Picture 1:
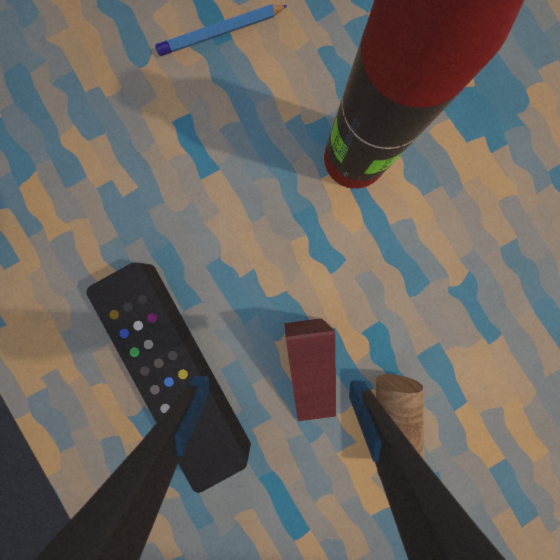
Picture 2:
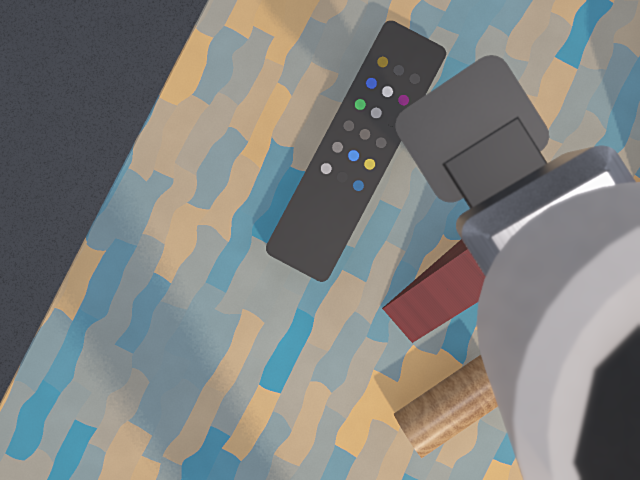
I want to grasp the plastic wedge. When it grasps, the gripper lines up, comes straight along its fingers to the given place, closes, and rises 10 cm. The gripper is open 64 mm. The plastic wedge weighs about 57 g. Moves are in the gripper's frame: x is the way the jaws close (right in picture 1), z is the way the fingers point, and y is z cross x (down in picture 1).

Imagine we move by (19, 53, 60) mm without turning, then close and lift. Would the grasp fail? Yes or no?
No
